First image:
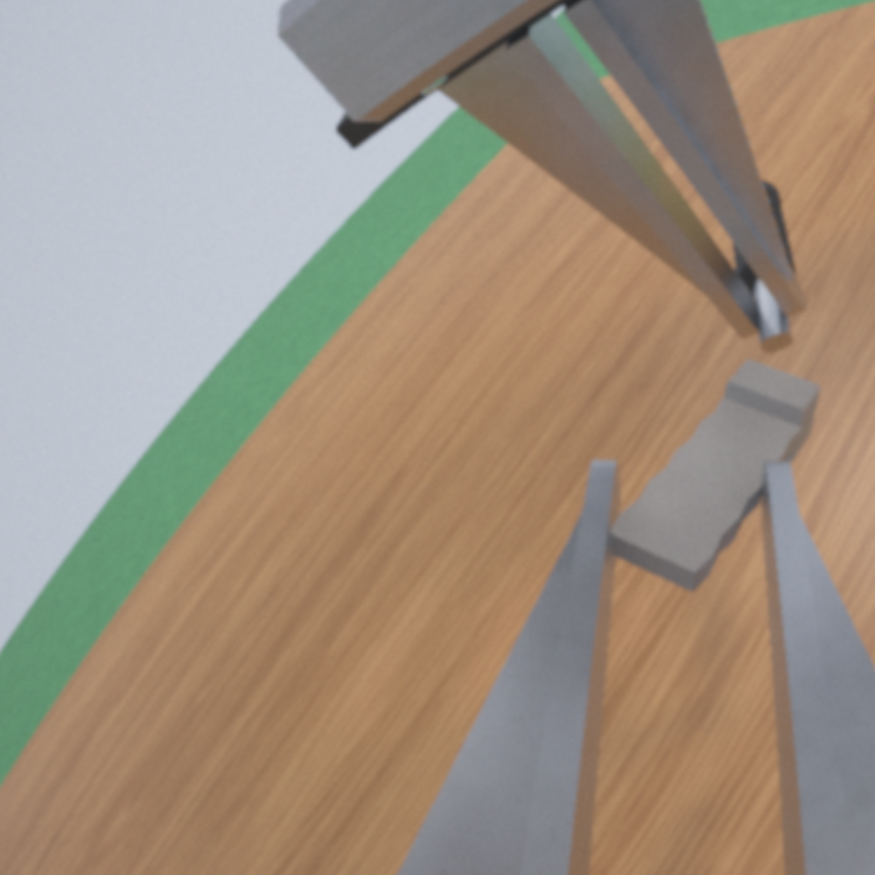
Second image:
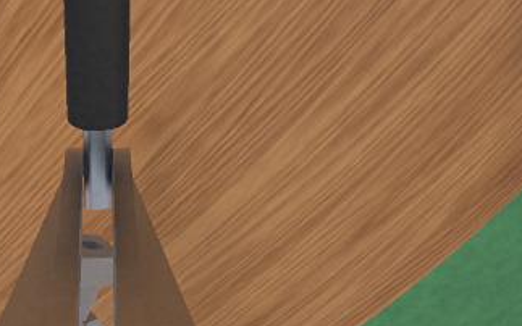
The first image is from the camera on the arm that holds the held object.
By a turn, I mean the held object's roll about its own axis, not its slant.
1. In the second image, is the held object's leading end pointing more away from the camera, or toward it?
Toward
